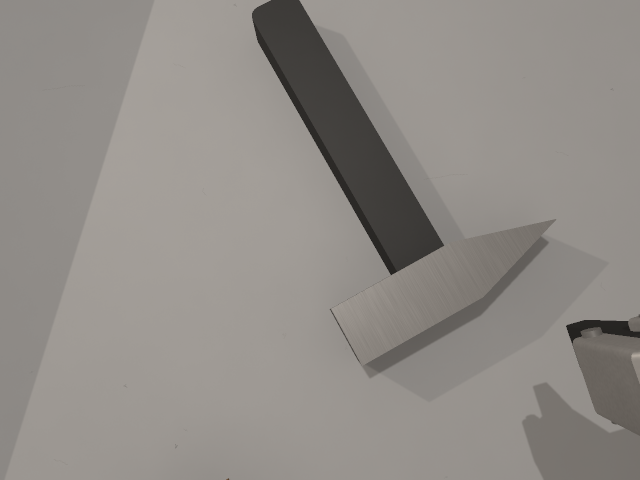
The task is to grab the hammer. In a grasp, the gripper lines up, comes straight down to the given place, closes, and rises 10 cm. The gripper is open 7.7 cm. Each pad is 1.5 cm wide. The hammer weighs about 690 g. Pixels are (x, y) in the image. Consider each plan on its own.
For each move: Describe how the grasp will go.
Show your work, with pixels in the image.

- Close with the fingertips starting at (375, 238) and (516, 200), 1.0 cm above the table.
Way in: a finger hits the hammer at (368, 222).
Answer: A finger hits the hammer on the way in.

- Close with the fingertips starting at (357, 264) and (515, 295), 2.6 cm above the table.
Way in: clear.
The fingers overlap it by 0.4 cm from their tips.
They meet a corner or a slope.
That's too steep for friction to hold.
Answer: It slips out of the fingers as they lift.
